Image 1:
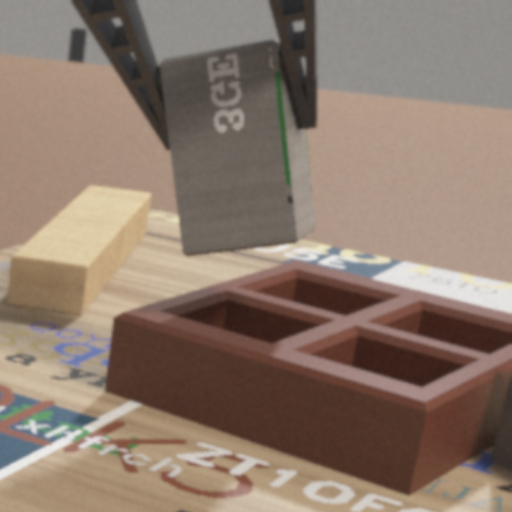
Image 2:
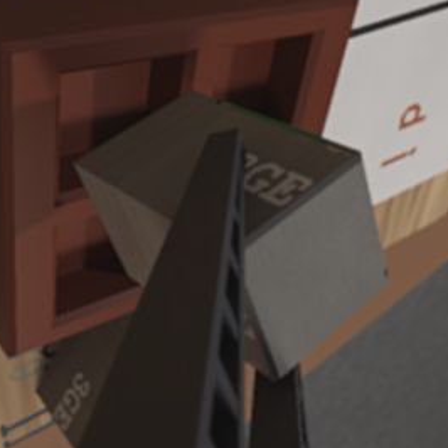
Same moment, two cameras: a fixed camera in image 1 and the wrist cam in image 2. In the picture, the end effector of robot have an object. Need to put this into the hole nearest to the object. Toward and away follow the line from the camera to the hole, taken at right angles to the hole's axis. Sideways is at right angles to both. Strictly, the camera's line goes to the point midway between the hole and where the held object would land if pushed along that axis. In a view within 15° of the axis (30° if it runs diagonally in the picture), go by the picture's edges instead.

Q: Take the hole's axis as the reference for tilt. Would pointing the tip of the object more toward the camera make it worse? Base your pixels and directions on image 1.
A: Yes
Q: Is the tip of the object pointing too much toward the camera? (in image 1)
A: Yes
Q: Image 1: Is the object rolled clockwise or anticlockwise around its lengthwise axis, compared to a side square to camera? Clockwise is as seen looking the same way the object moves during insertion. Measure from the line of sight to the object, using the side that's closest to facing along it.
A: Clockwise
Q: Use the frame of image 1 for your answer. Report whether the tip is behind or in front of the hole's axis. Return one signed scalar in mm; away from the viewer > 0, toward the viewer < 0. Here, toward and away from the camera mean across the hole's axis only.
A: -4.2
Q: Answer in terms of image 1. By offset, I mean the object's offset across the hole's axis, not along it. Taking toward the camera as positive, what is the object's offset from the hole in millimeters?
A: 4.2 mm
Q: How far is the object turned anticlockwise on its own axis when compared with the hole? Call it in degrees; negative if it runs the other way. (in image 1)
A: 19
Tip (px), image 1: (250, 243)
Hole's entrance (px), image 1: (247, 315)
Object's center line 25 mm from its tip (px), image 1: (240, 148)
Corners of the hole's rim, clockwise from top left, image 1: (168, 311), (228, 292), (326, 319), (269, 340)
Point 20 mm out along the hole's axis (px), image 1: (259, 243)
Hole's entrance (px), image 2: (126, 128)
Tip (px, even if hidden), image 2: (157, 182)
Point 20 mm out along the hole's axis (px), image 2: (174, 175)
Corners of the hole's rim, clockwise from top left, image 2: (65, 78), (190, 57), (174, 168), (62, 198)
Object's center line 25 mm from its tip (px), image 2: (228, 221)
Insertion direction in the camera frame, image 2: [-0.63, -0.57, 0.53]
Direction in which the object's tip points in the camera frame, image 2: [-0.65, -0.33, 0.69]
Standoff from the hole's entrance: 20.7 mm
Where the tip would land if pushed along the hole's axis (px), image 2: (107, 132)
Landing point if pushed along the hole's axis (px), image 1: (238, 318)
